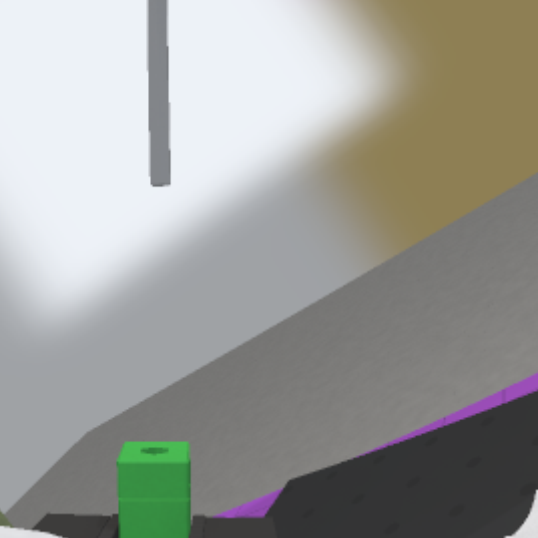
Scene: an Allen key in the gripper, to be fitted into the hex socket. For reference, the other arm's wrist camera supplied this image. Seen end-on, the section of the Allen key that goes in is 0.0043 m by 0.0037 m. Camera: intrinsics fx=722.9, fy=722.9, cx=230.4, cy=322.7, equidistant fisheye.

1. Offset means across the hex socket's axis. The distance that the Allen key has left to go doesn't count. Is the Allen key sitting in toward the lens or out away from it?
out

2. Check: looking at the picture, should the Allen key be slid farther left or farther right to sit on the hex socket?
Farther left

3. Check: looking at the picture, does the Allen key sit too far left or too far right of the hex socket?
Too far right

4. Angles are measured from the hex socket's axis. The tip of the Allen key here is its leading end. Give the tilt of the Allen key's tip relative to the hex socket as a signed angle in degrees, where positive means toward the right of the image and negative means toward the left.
+2°
